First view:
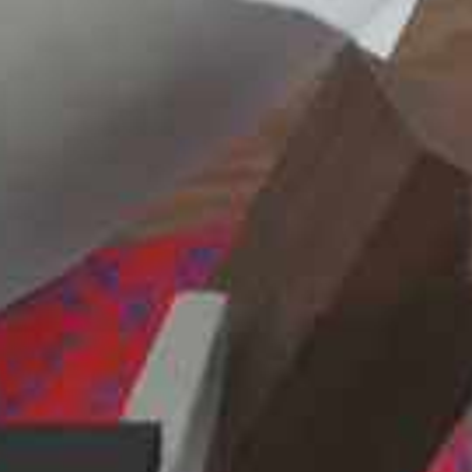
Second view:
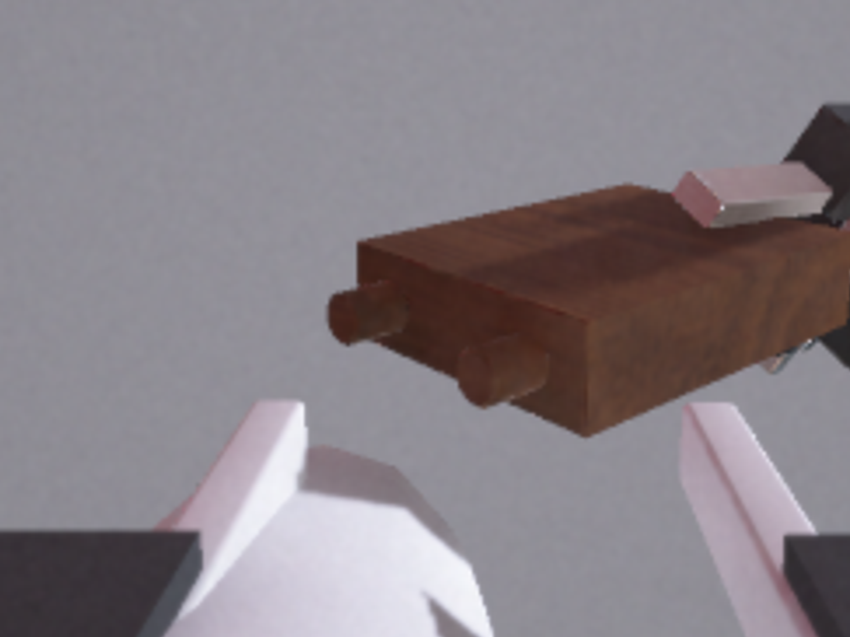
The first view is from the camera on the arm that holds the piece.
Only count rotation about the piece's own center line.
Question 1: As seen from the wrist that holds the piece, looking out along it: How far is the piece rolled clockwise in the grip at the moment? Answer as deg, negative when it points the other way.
+30
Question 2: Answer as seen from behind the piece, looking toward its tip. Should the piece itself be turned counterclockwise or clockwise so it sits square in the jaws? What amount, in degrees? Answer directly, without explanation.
30 degrees counterclockwise
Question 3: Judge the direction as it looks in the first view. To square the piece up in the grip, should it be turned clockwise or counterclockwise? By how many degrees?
30 degrees counterclockwise
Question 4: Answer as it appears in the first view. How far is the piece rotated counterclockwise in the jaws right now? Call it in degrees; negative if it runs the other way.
-30
